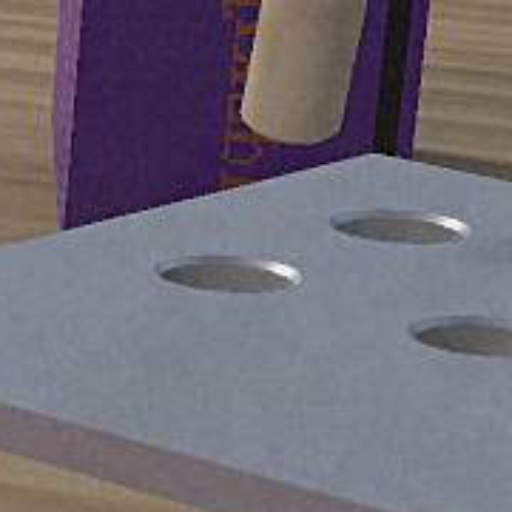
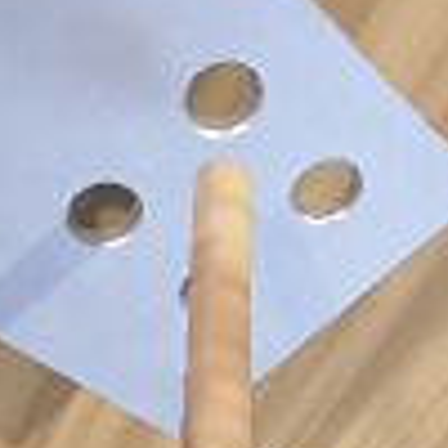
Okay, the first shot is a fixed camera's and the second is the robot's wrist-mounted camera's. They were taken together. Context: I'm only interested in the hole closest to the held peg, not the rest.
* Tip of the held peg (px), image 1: (289, 122)
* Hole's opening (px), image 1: (227, 273)
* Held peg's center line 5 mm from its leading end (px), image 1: (305, 46)
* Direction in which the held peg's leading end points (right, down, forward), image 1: [-0.04, 0.78, 0.62]
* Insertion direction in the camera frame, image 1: [-0.01, 0.92, 0.39]
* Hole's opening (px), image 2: (223, 100)
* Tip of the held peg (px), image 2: (224, 180)
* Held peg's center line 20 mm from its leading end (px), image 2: (219, 321)
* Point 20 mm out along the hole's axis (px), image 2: (275, 221)
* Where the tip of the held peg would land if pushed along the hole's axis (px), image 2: (200, 122)
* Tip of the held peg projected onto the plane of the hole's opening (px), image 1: (273, 284)
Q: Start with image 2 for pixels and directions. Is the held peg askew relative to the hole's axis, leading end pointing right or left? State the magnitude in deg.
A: 15° right
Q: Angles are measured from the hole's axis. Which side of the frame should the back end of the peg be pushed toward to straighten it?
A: Right
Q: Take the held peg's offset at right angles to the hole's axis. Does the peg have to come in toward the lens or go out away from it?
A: in
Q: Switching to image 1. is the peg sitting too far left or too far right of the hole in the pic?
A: too far right
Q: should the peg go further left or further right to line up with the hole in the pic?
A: further left
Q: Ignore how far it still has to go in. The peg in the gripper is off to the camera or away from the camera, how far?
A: To the camera, 1.9 mm.
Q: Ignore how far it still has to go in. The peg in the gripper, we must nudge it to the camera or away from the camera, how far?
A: Away from the camera, 1.9 mm.
